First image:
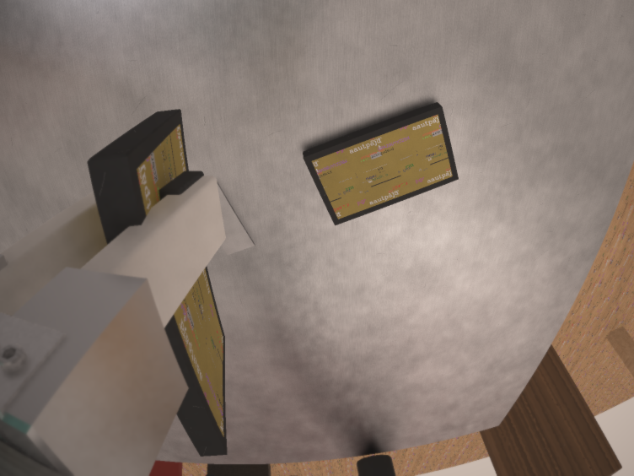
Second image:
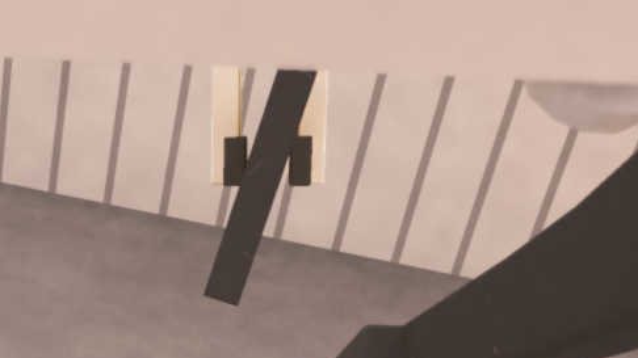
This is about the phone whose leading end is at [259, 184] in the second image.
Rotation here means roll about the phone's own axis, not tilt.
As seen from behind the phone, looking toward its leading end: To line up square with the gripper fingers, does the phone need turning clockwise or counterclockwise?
Clockwise
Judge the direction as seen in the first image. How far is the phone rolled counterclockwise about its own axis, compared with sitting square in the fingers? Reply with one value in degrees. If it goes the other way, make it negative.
17
